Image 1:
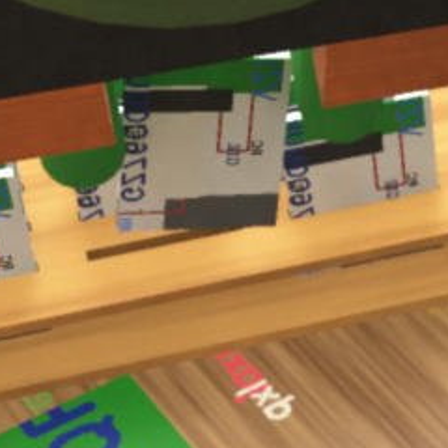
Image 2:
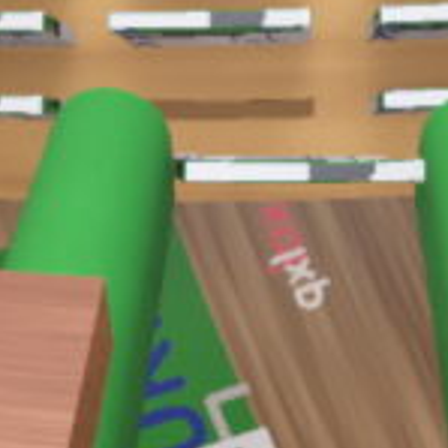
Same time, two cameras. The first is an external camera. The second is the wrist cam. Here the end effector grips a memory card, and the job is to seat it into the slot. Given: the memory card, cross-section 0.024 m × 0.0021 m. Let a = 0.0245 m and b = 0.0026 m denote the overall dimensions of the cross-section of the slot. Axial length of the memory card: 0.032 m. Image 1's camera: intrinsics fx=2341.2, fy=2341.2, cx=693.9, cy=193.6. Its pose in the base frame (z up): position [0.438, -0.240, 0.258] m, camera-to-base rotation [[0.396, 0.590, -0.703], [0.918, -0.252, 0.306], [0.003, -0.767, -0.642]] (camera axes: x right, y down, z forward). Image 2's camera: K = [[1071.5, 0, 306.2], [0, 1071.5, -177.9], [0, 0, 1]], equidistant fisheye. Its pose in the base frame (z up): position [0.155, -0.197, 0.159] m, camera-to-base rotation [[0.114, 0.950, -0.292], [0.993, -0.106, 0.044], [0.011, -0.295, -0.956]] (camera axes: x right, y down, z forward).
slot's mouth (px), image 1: (165, 240)
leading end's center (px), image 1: (196, 225)
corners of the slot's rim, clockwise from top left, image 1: (85, 251), (241, 219), (244, 229), (87, 261)
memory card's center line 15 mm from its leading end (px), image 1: (202, 148)
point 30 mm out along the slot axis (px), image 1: (136, 88)
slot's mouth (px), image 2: (222, 110)
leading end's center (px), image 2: (257, 164)
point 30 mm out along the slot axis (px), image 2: (203, 101)
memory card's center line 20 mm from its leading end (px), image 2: (286, 169)
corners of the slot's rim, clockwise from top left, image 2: (131, 101), (313, 98), (314, 117), (131, 120)
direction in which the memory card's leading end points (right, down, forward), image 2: [-0.20, 0.29, 0.94]
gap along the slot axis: 7.7 mm
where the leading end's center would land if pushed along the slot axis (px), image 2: (259, 163)
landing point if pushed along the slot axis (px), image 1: (203, 263)

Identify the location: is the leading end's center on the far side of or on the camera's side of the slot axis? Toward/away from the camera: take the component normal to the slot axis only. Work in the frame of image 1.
camera's side

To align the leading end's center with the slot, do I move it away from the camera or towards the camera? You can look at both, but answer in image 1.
away

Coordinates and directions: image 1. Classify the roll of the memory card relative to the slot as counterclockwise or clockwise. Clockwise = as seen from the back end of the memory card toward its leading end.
clockwise

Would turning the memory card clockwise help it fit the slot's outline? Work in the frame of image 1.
No.

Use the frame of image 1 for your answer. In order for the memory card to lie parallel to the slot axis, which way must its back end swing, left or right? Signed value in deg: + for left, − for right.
10.8

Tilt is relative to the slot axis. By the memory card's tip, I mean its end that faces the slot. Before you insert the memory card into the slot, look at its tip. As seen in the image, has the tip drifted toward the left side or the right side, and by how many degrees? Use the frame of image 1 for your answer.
The left side, 10.8 degrees

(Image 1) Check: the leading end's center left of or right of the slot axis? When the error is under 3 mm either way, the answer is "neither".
right

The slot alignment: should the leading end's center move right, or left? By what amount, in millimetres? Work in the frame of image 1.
5.1 mm left

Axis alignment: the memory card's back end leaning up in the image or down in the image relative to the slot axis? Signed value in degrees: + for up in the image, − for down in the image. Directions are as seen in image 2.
-0.1

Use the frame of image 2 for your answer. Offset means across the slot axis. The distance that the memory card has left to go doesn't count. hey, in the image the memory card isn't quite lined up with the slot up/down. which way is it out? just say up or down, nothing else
down
